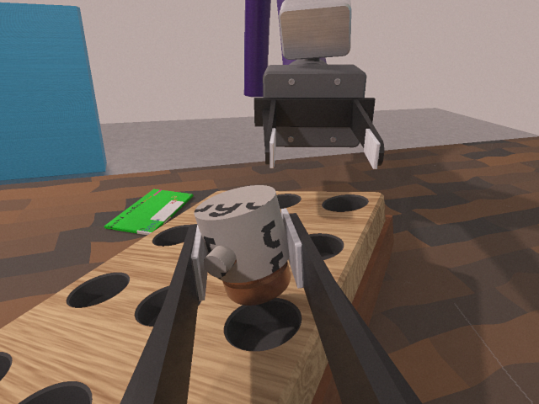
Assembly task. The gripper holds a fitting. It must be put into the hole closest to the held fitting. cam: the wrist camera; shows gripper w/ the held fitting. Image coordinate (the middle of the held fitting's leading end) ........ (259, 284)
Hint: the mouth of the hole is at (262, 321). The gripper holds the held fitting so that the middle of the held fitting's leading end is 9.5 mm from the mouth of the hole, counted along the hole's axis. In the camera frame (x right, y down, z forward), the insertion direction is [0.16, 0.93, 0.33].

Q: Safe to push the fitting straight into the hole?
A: No. Swing the fitting's tail end 4.3 deg right, pivoting on its leading end. Move the fitting 1.4 mm left and 7.2 mm toward the camera. Then guide it straight in.
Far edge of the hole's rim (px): (258, 300)
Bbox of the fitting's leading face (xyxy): [228, 267, 290, 305]
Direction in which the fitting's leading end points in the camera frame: [0.23, 0.91, 0.33]
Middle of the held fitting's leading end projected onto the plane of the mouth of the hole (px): (263, 307)
